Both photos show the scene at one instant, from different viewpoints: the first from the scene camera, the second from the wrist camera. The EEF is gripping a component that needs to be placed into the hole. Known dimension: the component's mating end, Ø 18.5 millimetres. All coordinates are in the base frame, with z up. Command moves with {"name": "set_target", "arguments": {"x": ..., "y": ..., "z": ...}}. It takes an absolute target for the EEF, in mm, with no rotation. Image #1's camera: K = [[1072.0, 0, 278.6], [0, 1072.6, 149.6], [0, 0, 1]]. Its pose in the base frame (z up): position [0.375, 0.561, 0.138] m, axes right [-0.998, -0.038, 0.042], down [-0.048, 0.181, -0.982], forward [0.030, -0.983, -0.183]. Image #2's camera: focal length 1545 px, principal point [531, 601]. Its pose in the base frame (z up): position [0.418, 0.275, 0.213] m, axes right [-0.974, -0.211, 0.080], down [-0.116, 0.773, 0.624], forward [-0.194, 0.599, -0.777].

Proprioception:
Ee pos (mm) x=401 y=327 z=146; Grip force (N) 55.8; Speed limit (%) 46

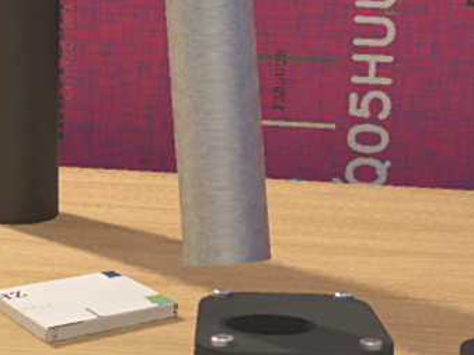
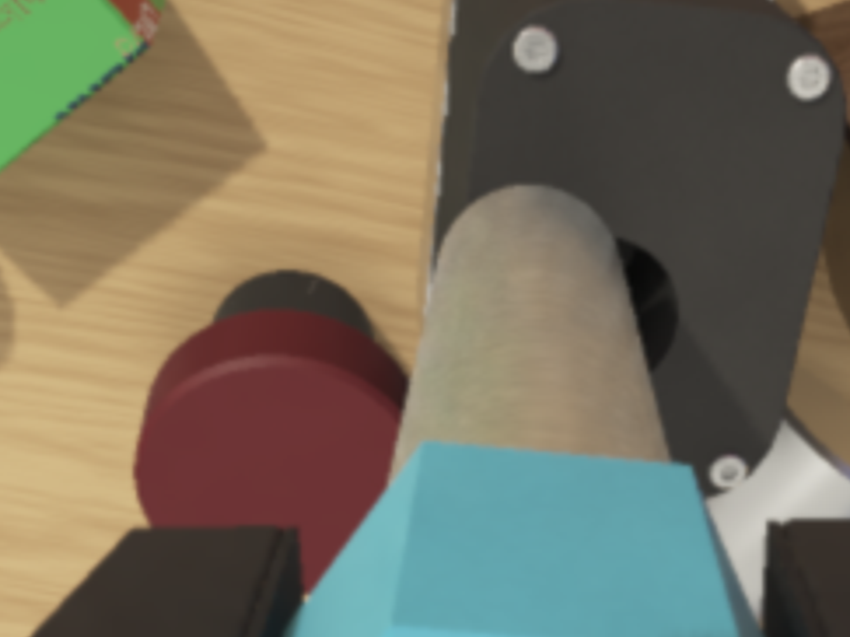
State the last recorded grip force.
55.8 N
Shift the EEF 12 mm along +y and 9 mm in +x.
{"name": "set_target", "arguments": {"x": 410, "y": 339, "z": 146}}
